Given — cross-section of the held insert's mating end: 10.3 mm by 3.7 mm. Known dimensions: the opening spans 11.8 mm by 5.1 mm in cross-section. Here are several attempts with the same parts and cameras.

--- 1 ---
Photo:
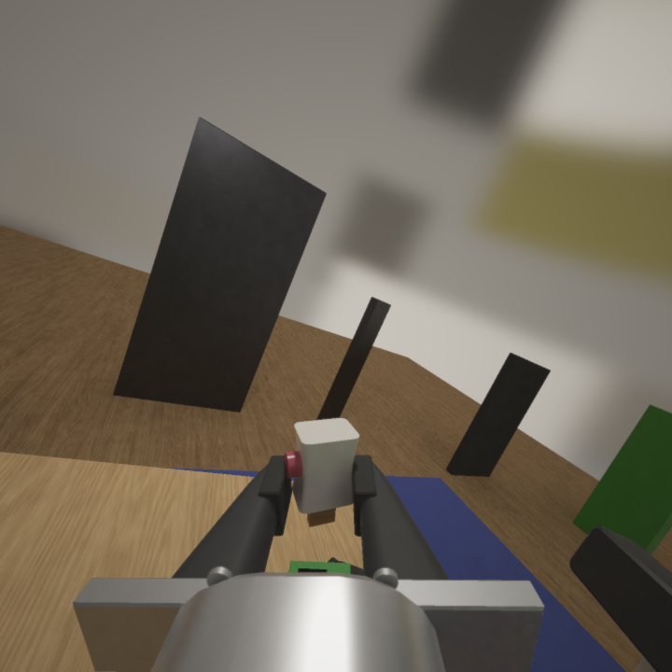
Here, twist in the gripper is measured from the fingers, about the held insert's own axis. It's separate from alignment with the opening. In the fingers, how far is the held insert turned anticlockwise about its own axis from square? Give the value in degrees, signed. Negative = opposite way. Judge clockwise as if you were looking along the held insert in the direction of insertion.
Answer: 20.9
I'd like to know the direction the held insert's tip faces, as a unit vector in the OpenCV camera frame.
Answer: [-0.06, 0.98, 0.17]

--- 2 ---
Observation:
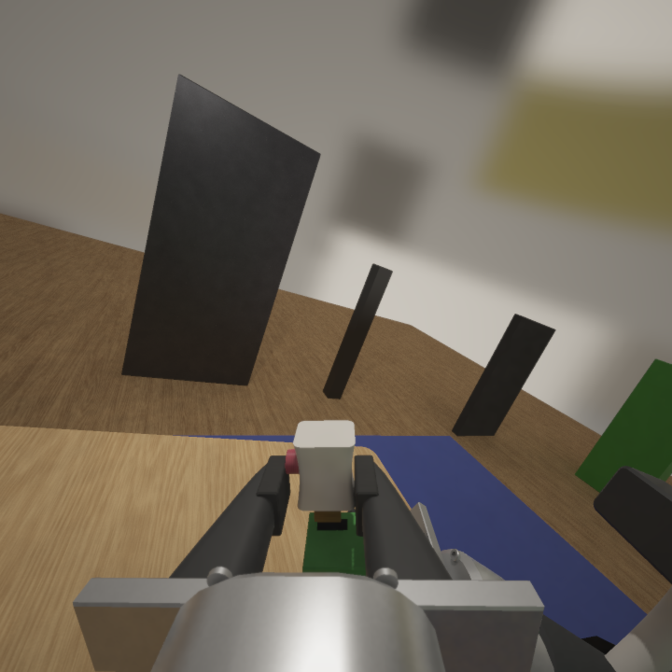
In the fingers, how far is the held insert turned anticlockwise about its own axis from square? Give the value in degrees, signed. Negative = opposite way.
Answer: 0.0
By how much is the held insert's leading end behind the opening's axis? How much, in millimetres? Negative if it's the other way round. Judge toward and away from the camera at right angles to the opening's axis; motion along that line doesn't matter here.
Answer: 1.8
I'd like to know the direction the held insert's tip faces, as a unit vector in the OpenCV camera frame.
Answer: [0.02, 0.97, 0.26]

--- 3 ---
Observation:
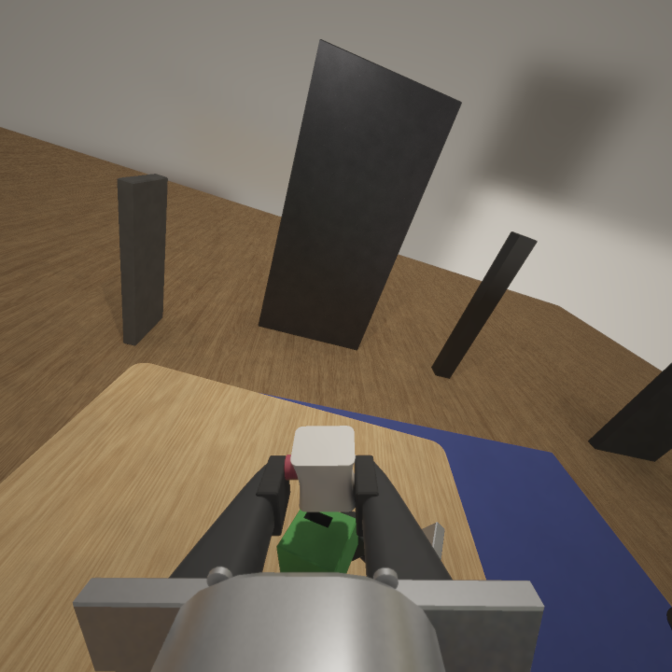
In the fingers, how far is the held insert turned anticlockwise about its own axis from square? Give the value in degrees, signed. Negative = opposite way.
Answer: -0.3
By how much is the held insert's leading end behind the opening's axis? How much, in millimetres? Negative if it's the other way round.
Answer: -2.7
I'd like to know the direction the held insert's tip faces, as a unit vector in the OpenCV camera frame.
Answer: [0.04, 0.86, 0.50]

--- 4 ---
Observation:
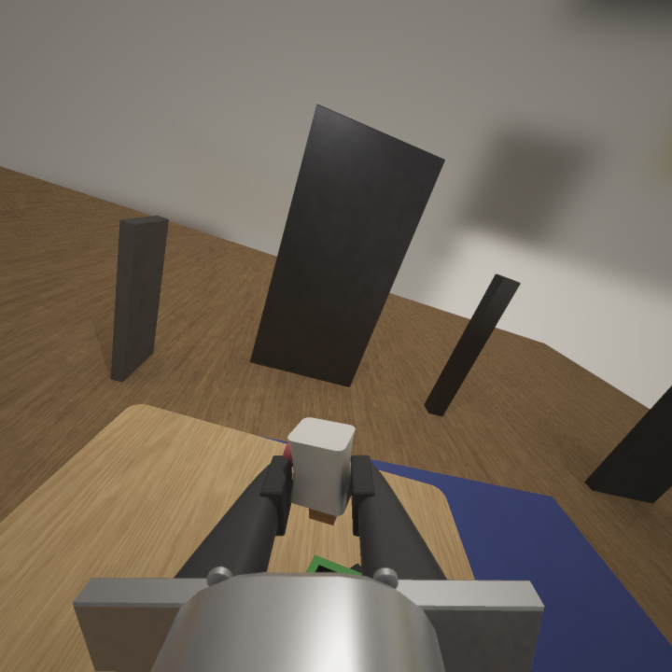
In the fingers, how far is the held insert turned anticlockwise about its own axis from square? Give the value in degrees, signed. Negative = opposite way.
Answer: -17.9
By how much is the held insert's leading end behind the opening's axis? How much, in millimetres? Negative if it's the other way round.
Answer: 0.9
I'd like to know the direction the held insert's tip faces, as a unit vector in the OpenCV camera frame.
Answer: [-0.01, 0.97, 0.25]

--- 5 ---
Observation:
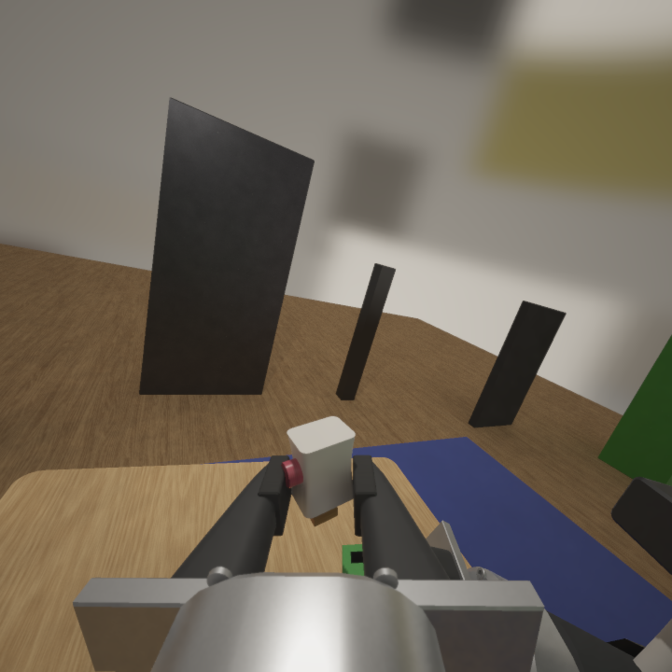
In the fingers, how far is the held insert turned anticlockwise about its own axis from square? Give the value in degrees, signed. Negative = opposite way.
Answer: 30.7
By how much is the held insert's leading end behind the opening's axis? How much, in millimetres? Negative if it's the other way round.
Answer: -1.3
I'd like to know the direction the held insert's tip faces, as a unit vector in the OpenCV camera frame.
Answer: [0.02, 0.97, 0.26]
